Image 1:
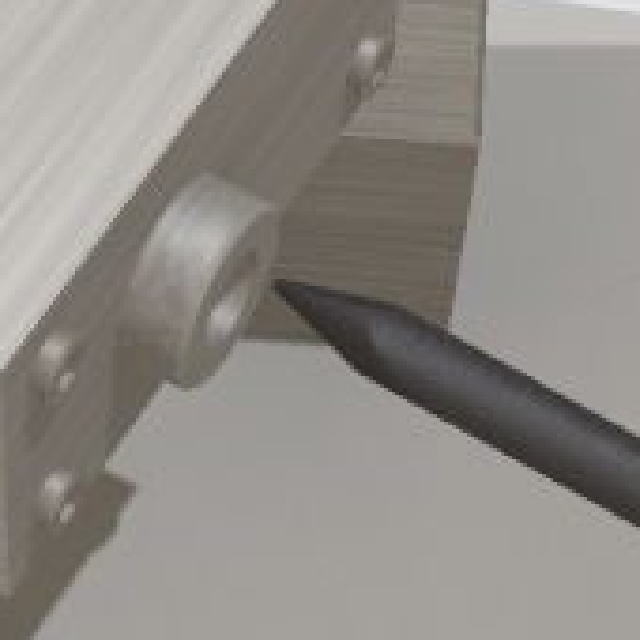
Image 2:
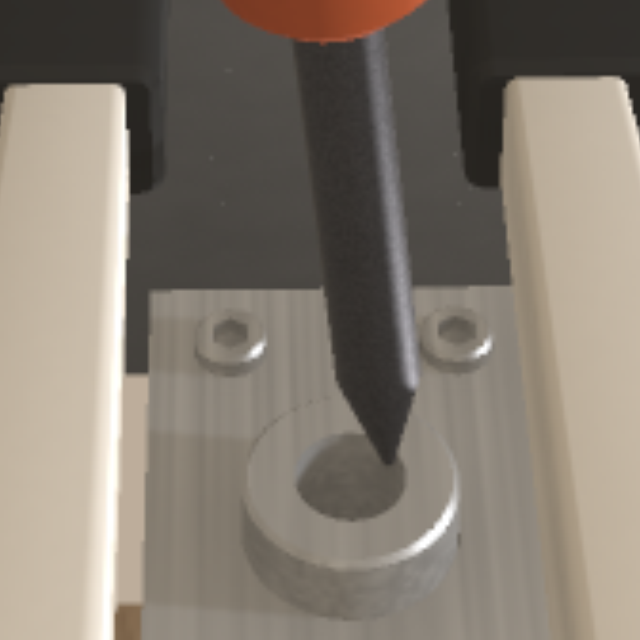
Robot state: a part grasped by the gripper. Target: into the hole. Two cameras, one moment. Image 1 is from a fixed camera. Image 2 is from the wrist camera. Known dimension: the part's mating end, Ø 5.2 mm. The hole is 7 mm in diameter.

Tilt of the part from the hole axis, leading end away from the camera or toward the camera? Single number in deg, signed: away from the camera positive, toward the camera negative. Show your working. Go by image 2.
Leading end at (388, 460)
30 mm back along its center line: (344, 91)
If it were straight, that would be at (395, 88)
The difference has a component of 2.6 px toward the camera
At about 12.03 px/mm, that's 2.6 / 12.03 = 0.2 mm
Its rear end leans asin(0.2 / 30) = 0° that way
Final answer: 0

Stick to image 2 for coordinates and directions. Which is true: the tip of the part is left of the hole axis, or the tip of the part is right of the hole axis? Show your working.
Leading end at (388, 460), hole at (350, 476)
Gap along the axis ≈ 2.6 mm
Pushed straight in, it lands at (388, 489)
Its miss has a component of 37.8 px right
Scale that way ≈ 16.17 px/mm
Offset = 37.8 / 16.17 = 2.3 mm
Final answer: right

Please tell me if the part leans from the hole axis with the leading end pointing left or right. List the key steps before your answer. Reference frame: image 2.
Leading end at (388, 460)
30 mm back along its center line: (344, 91)
If it were straight, that would be at (395, 88)
The difference has a component of 51.1 px left
At about 17.9 px/mm, that's 51.1 / 17.9 = 2.9 mm
Its rear end leans asin(2.9 / 30) = 6° that way, so its leading end points right
Final answer: right

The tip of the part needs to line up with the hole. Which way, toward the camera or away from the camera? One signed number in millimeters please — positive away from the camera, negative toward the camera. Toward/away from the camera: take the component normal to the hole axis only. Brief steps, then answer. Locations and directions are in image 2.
Image 2: leading end at (388, 460), hole at (350, 476)
Image 1: leading end at (275, 283), hole at (232, 299)
Let g be the gap along the axis, d the offset away from image 2's camera, and s the offset to the right in image 2
s ≈ 2.3 mm
In image 2 it looks 1.0 mm out along the axis: 0.66 g + 0.75 d - 0.01 s = 1.0
In image 1 it looks 2.1 mm out along the axis: 0.96 g - 0.16 d - 0.21 s = 2.1
Solving: g = 2.5 mm, d = -0.9 mm
Final answer: 0.9

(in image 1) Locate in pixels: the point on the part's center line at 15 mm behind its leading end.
(474, 392)

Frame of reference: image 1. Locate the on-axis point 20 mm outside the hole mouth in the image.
(498, 428)

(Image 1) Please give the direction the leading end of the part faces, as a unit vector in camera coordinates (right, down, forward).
[-0.86, -0.50, 0.12]

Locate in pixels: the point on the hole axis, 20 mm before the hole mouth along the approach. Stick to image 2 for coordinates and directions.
(352, 239)

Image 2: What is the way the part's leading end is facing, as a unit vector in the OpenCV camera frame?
[0.11, 0.85, 0.52]

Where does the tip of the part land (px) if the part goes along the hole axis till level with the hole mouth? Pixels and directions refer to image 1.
(241, 266)

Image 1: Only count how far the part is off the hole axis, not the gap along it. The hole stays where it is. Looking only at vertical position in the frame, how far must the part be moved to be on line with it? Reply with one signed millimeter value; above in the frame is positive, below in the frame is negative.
-2.2 mm

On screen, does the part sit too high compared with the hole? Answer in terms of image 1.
Yes
